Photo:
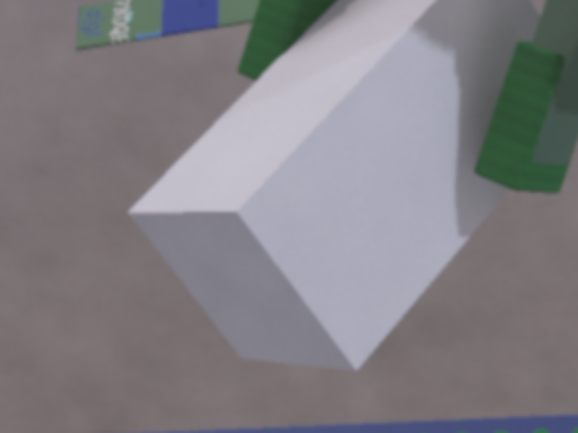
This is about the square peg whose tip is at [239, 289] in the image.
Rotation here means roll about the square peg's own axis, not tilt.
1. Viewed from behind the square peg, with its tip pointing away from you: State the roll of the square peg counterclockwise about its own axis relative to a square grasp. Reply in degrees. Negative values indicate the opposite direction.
-29
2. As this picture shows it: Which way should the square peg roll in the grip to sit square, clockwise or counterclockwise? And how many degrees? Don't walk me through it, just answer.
29° clockwise
